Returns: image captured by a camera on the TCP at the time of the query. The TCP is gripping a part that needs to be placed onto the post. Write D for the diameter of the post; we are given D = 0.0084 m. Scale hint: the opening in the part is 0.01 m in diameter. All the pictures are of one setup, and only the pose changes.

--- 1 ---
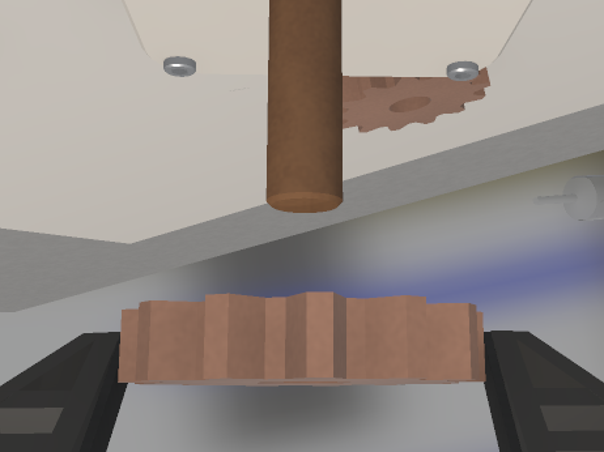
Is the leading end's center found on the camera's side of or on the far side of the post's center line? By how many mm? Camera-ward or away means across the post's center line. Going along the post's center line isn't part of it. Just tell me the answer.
0.0 mm

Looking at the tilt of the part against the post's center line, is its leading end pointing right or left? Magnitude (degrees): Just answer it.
0 deg
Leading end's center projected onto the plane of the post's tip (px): (304, 205)
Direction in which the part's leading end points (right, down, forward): [0.00, -0.97, 0.23]
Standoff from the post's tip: 11.8 mm

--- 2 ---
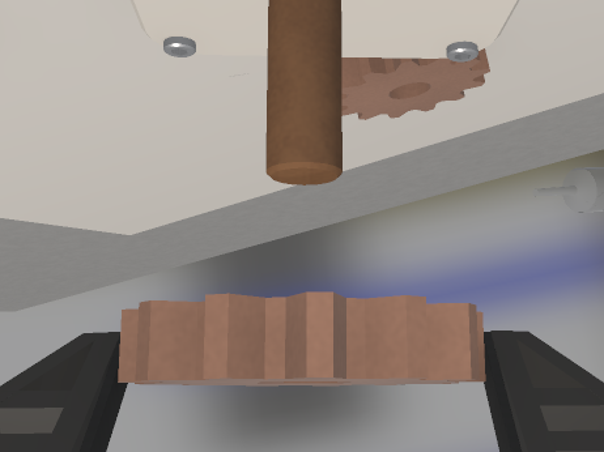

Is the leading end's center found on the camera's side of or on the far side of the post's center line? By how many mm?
Far side, 0.6 mm

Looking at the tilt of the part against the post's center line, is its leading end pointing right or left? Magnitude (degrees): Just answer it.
0 deg
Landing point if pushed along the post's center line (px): (304, 178)
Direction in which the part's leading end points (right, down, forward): [0.00, -0.97, 0.23]
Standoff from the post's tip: 14.9 mm

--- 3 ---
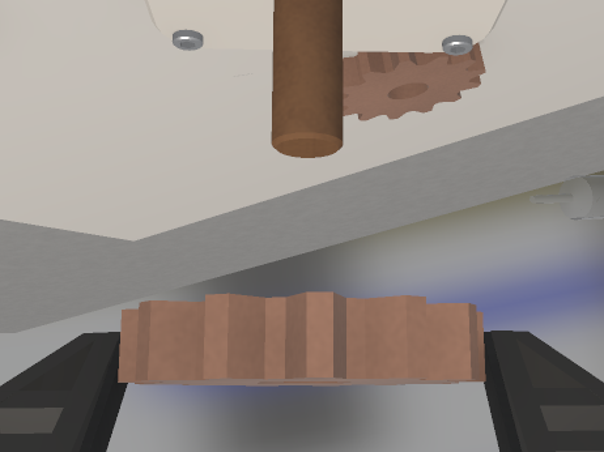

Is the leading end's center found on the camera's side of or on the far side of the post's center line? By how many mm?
Camera's side, 4.0 mm

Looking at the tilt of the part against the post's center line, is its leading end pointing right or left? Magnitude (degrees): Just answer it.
0 deg
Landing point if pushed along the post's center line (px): (305, 137)
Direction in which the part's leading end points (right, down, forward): [0.00, -0.97, 0.23]
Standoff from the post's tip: 19.8 mm
